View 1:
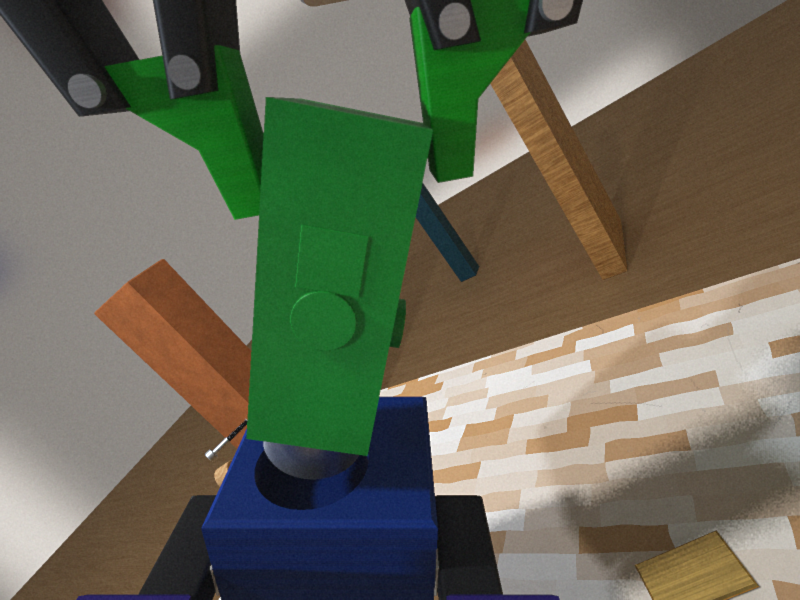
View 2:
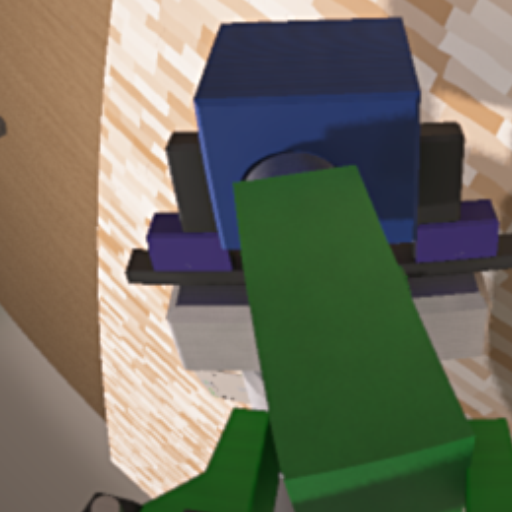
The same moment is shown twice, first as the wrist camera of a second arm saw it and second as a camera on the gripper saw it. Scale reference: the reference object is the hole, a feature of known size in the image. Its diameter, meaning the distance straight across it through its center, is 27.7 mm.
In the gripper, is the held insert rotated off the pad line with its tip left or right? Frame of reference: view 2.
left

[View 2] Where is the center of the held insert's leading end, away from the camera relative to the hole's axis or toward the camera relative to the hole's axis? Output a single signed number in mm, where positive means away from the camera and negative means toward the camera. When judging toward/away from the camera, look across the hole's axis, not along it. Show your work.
View 2: tip at (292, 194), hole at (295, 198)
View 1: tip at (313, 443), hole at (312, 462)
Let g be the gap along the axis, d the offset away from view 2's camera, and s the offset to the right in view 2
s ≈ -0.7 mm
In view 2 it looks -0.9 mm out along the axis: 0.63 g + 0.77 d = -0.9
In view 1 it looks 4.4 mm out along the axis: 0.72 g - 0.65 d - 0.26 s = 4.4
Solving: g = 2.8 mm, d = -3.4 mm
So: -3.4

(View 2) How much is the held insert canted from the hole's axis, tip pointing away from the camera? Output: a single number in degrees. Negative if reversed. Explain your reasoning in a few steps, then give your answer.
If it were straight, the held insert would be seen about 39° from end-on
It's seen about 37° from end-on
Its tail end leans 39 - 37 = 2° toward the camera, so its tip points away from the camera
So: 2
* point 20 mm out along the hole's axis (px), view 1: (305, 396)
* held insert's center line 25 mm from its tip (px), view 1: (324, 359)
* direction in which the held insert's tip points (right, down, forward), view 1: [-0.18, 0.90, 0.40]
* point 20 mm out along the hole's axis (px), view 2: (292, 257)
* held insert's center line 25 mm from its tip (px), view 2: (311, 267)
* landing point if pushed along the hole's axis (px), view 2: (292, 186)
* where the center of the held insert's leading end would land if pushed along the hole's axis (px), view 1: (314, 451)

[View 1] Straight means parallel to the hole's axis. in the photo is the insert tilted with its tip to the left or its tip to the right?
left
